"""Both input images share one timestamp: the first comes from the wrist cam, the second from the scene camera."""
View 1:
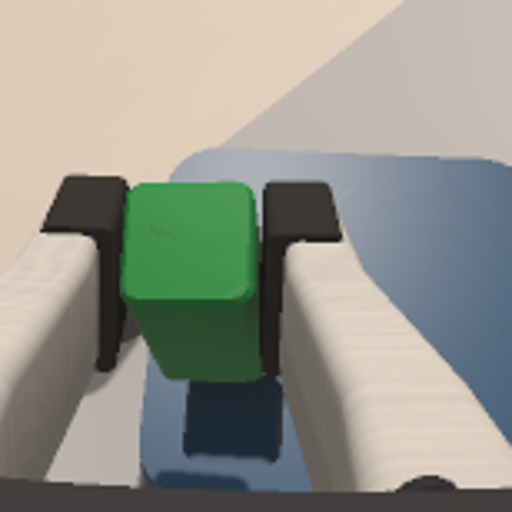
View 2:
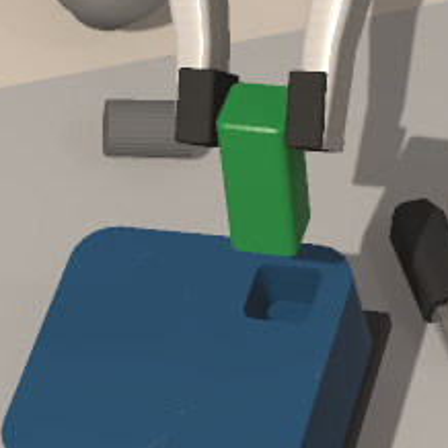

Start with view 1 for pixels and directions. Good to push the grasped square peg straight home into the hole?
Not yet. Tilt the grasped square peg's tail end 5 degrees right and 9 degrees farther from the camera, pivoting on its tip. Move the grasped square peg 0.0042 m right and 0.0035 m closer to the camera. Then slide it straight in.
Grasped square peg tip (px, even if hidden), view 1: (214, 332)
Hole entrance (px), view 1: (234, 418)
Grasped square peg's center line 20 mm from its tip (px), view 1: (203, 294)
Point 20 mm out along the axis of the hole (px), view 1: (237, 378)
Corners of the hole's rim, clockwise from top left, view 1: (189, 371), (284, 377), (280, 466), (181, 461)
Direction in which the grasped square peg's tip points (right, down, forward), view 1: [0.12, 0.53, 0.84]
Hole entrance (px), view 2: (282, 293)
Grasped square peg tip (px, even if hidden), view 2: (271, 232)
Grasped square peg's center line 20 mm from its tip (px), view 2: (265, 173)
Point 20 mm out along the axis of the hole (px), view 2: (267, 246)
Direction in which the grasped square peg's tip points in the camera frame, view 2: [0.17, 0.71, 0.68]
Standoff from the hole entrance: 0.0308 m
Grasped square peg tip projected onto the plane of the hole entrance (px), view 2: (294, 305)
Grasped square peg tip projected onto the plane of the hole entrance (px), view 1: (212, 400)
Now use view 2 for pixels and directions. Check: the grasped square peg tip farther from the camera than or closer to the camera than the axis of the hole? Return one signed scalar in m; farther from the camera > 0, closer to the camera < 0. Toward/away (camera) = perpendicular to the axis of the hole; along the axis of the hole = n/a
-0.0051
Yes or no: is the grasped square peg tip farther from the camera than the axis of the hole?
No
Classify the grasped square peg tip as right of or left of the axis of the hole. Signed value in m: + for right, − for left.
0.0020
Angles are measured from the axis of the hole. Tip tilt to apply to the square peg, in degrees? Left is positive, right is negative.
-9°
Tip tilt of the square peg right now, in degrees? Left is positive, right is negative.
+9°
